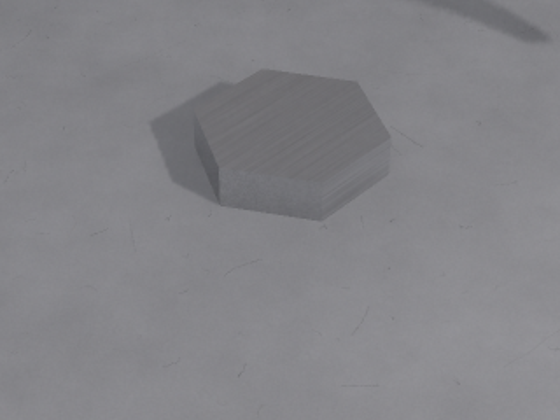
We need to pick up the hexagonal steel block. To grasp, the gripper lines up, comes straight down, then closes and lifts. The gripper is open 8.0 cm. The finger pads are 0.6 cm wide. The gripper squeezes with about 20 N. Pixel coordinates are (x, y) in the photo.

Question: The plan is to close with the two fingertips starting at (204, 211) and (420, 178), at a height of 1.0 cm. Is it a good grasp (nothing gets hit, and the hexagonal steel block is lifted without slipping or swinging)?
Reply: No.
